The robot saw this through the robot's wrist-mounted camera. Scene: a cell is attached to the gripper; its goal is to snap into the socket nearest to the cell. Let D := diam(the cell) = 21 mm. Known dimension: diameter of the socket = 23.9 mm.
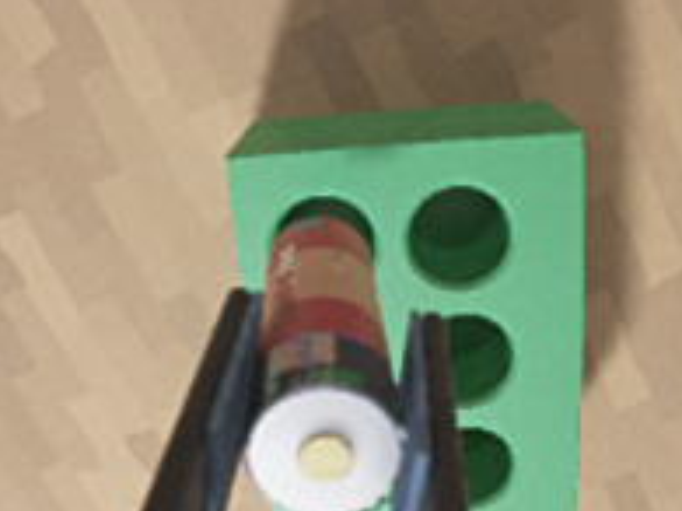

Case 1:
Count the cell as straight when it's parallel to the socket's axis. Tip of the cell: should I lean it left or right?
Right.
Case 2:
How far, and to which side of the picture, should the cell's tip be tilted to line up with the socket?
4° to the right
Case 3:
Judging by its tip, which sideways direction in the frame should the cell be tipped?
Right
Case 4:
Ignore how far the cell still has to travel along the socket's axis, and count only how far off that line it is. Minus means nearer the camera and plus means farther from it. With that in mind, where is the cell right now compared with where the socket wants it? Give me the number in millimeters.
-3.9 mm
